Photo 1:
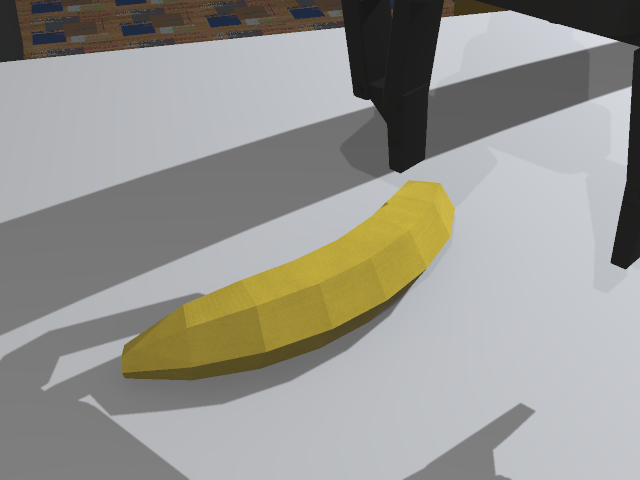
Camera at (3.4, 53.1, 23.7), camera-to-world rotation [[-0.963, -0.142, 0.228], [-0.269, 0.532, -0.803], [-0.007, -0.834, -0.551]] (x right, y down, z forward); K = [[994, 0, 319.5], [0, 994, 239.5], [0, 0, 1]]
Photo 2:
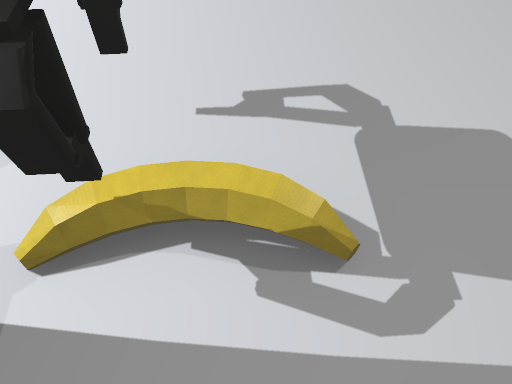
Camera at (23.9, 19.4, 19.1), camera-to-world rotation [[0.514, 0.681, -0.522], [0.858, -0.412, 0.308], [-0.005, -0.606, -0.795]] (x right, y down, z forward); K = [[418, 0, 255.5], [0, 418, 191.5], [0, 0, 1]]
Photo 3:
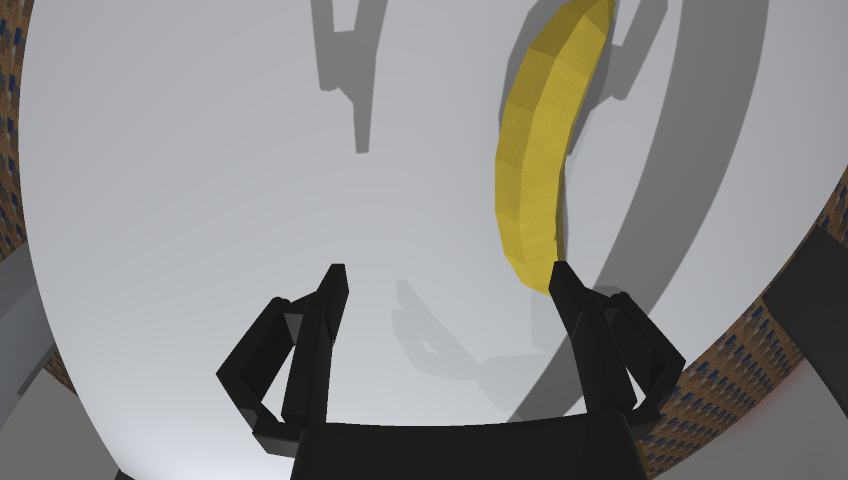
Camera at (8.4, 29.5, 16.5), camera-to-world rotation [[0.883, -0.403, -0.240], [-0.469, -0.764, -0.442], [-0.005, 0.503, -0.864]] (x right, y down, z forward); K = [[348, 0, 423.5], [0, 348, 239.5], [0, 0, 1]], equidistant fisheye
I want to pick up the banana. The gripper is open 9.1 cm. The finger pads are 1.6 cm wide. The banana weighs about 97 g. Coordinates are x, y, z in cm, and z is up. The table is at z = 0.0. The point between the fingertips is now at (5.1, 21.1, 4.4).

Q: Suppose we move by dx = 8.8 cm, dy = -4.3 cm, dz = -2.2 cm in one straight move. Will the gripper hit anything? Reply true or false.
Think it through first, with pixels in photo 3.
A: Path of the gripper's tip: (451, 278) to (626, 245)
Height above the table: 4.4 cm to 2.2 cm
After 8.0 cm, a finger hits the banana at (518, 239).
Answer: true

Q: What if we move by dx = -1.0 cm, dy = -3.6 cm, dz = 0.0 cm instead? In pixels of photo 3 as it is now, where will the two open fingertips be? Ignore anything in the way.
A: (372, 336) and (550, 332)

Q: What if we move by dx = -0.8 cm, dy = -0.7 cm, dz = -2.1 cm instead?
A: (349, 270) and (528, 269)

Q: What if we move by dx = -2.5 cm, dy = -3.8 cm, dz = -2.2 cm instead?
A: (356, 319) and (516, 317)

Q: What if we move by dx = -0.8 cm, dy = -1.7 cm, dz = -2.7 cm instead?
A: (363, 277) and (532, 275)

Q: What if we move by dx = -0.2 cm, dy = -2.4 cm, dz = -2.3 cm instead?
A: (378, 285) and (547, 283)

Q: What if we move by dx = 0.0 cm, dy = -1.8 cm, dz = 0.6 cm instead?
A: (367, 314) and (563, 309)
